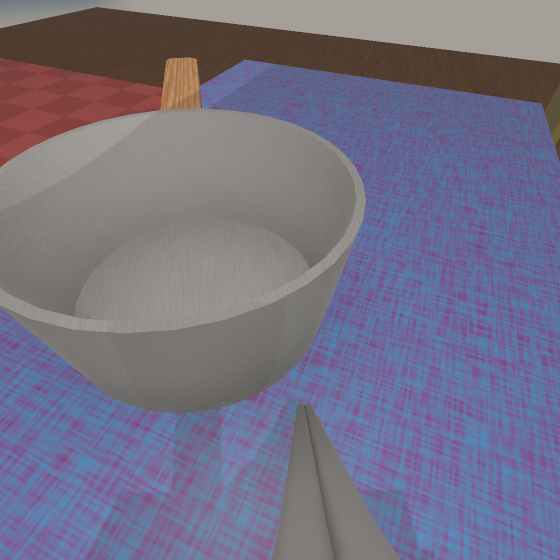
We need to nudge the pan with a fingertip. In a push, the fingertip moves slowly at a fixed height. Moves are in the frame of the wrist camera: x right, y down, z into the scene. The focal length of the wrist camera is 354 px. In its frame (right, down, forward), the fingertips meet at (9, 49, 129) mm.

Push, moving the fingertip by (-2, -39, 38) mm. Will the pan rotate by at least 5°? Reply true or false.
true

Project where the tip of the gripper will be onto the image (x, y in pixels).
(294, 300)

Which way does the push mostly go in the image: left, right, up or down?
up

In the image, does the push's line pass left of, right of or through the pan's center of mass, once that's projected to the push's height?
Right of it

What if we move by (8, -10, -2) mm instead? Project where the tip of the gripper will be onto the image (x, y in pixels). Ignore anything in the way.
(325, 387)
